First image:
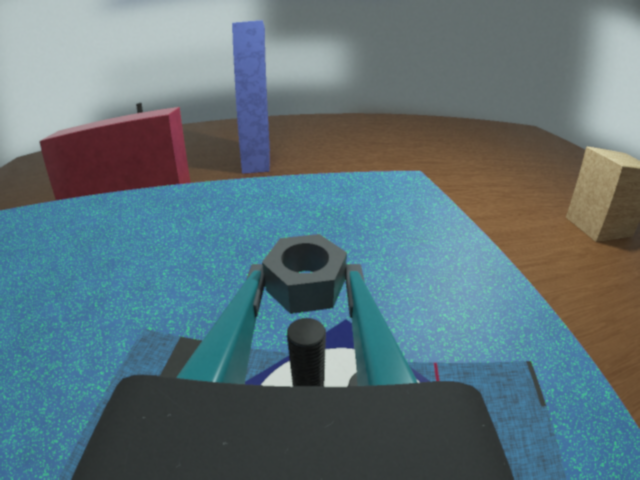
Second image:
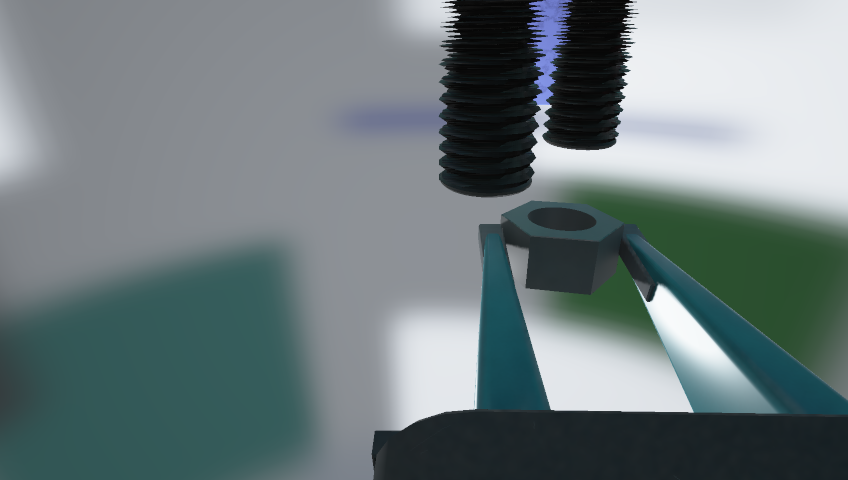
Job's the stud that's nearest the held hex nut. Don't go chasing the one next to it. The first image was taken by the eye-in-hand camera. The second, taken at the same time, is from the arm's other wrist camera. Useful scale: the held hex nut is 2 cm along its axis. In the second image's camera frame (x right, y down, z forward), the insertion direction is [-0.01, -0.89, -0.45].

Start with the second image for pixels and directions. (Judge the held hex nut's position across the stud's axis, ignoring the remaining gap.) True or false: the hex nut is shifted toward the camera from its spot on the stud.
False

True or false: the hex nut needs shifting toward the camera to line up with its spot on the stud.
True

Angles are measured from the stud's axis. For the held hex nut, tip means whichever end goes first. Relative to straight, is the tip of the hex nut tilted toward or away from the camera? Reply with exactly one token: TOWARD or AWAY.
AWAY

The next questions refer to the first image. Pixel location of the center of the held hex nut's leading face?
(305, 286)

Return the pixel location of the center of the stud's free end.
(306, 330)

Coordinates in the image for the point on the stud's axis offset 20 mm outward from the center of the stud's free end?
(305, 306)

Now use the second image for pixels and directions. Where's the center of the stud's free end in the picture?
(578, 141)

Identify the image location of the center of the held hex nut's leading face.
(561, 218)

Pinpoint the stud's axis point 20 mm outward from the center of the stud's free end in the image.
(570, 197)

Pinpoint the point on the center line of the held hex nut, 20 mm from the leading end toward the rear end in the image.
(555, 266)

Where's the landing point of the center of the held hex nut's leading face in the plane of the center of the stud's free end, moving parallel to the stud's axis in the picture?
(572, 137)

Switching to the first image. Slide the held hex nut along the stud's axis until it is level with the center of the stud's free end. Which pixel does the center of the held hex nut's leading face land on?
(307, 324)
